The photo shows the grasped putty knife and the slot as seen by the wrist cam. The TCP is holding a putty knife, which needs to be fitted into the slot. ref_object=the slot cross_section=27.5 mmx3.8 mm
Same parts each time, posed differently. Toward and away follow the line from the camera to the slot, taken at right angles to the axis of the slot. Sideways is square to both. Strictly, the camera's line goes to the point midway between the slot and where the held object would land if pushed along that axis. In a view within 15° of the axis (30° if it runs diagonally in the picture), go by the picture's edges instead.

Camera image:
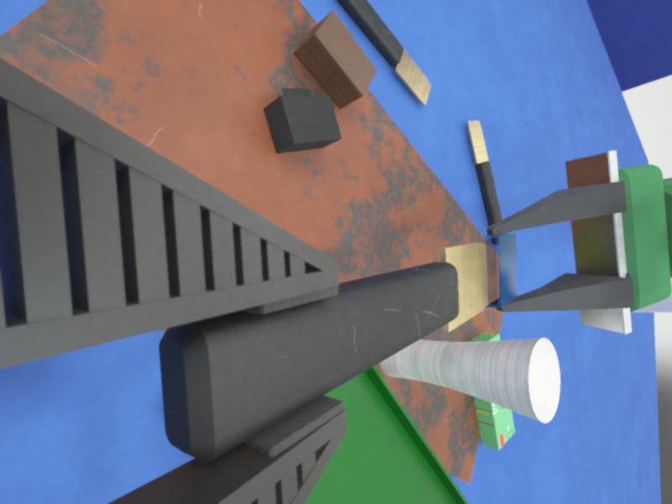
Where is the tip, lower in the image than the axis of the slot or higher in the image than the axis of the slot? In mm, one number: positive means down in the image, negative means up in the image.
0.0
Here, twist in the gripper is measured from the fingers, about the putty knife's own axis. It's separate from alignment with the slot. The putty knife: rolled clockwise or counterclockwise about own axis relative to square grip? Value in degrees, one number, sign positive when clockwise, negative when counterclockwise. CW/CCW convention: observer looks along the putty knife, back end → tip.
0.0
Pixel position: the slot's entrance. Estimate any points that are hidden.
(492, 271)
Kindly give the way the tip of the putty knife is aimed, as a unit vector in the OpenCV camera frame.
[0.62, -0.07, 0.78]

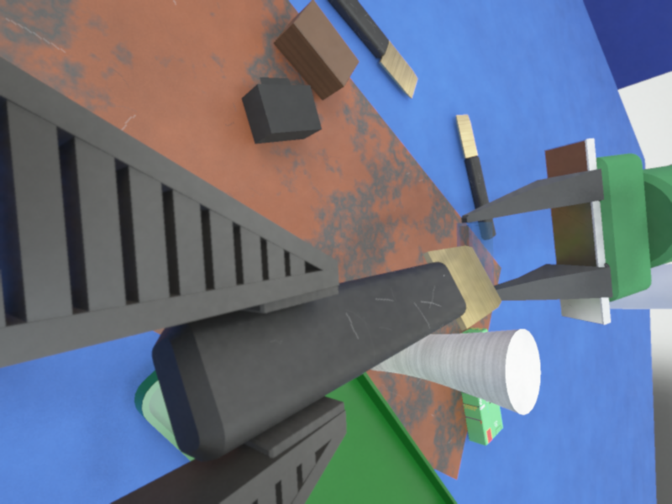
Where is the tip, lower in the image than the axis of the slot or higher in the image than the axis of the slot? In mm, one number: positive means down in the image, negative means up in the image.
+7.9
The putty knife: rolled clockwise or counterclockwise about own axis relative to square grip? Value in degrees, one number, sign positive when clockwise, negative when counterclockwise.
-26.6
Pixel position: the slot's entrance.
(465, 259)
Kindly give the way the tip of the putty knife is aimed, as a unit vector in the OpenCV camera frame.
[0.62, -0.07, 0.78]

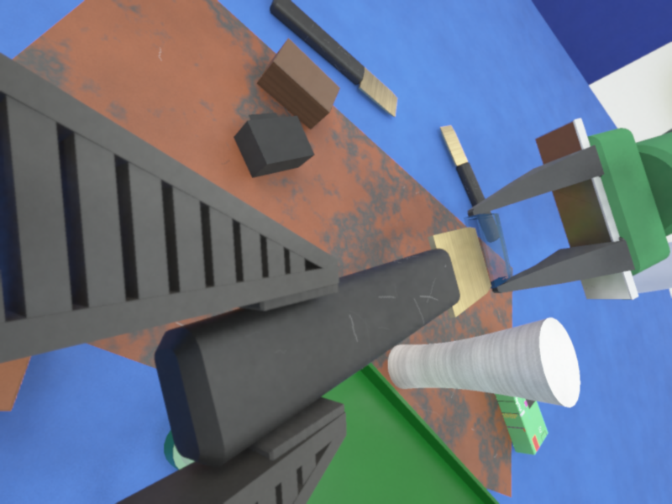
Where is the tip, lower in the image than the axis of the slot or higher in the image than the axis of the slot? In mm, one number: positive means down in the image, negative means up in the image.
+2.3
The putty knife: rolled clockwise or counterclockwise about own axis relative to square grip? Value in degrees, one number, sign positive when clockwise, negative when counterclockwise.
-12.2
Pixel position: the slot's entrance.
(479, 252)
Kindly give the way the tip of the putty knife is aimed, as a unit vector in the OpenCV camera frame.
[0.61, -0.13, 0.78]

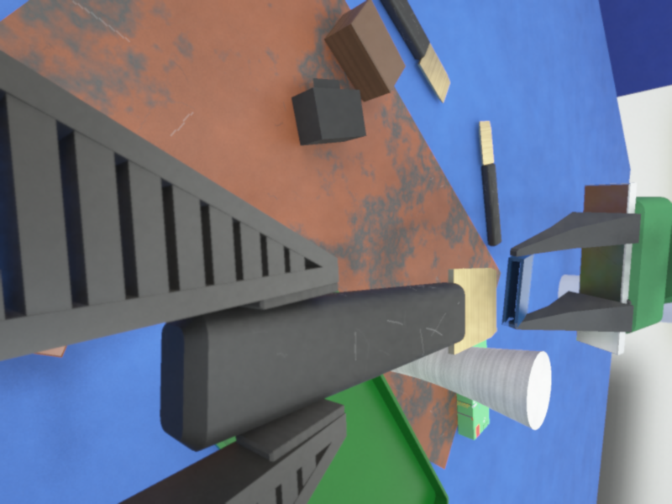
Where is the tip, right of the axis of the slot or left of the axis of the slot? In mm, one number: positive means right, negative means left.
-2.7
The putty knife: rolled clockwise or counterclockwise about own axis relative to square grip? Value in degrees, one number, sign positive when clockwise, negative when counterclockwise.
-0.2
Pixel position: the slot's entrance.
(512, 292)
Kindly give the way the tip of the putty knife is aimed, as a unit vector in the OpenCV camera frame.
[0.65, 0.02, 0.76]

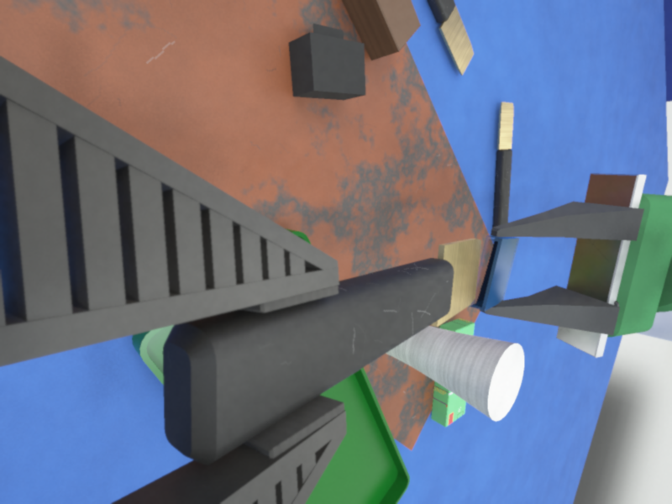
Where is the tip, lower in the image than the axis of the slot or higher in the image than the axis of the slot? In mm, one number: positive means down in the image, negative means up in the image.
-2.6
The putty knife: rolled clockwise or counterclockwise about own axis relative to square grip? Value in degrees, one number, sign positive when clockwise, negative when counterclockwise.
+8.0
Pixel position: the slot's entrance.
(485, 273)
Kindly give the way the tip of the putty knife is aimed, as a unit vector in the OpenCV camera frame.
[0.60, -0.09, 0.80]

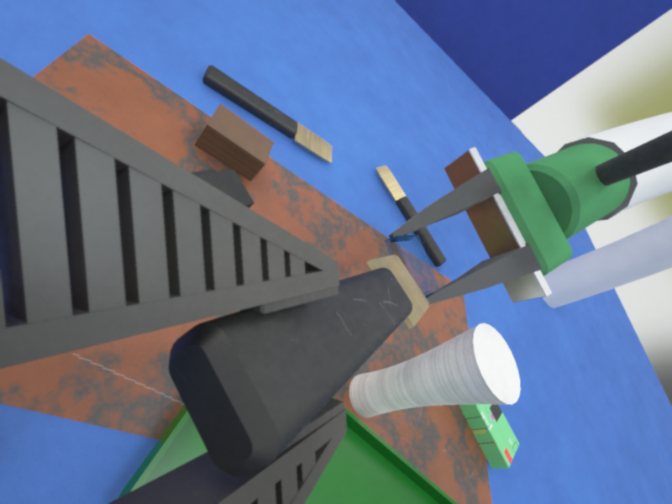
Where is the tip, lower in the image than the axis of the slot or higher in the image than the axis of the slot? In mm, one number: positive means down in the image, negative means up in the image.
+5.6
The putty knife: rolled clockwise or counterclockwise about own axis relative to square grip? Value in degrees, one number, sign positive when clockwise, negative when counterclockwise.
-31.7
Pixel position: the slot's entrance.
(401, 269)
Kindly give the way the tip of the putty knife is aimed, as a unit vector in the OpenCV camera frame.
[0.37, -0.04, 0.93]

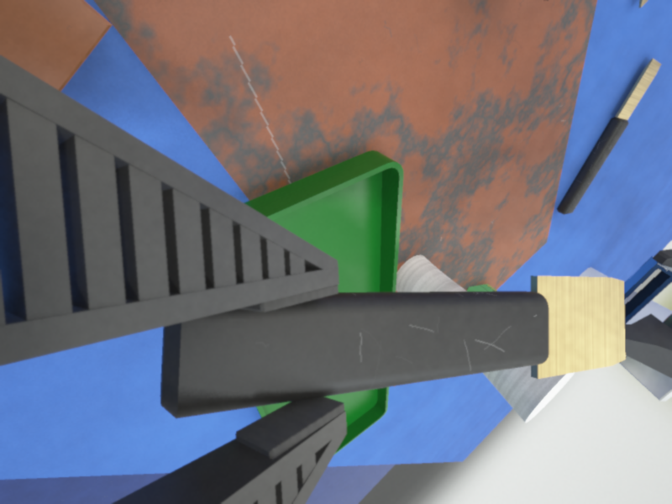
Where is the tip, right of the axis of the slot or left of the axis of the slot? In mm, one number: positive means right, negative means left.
-1.5
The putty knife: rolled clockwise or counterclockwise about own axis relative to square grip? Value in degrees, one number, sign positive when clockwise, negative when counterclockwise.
-3.2
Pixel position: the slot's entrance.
(629, 304)
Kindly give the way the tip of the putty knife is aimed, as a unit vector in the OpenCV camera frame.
[0.89, 0.04, 0.45]

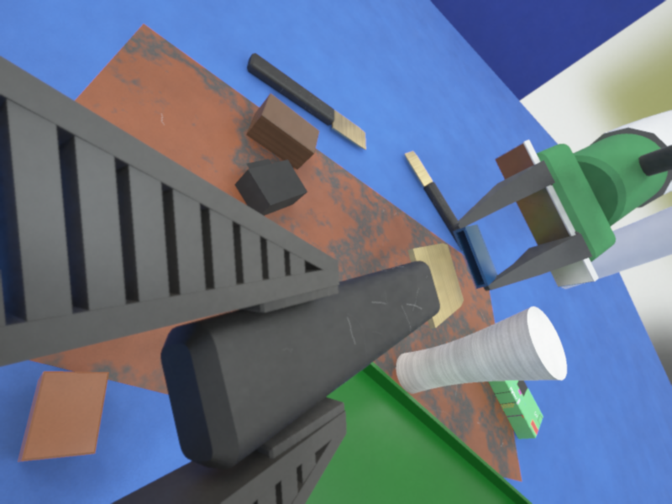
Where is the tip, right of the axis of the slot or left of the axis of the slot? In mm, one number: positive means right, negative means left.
+0.3
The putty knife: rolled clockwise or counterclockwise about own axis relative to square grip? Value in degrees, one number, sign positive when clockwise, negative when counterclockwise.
-14.0
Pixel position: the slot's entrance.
(470, 258)
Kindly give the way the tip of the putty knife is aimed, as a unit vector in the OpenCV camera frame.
[0.53, -0.07, 0.85]
